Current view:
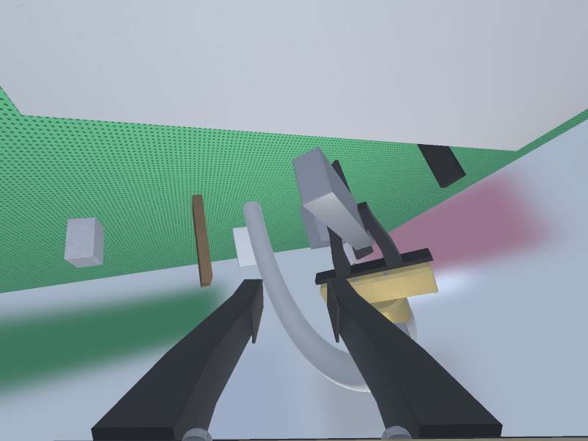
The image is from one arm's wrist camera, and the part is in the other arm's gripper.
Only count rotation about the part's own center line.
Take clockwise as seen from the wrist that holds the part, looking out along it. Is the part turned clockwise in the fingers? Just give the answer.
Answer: yes
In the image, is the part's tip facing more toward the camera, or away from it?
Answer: toward
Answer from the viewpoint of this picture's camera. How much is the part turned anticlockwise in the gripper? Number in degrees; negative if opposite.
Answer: 3.9
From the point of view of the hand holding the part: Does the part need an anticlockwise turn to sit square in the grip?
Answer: yes
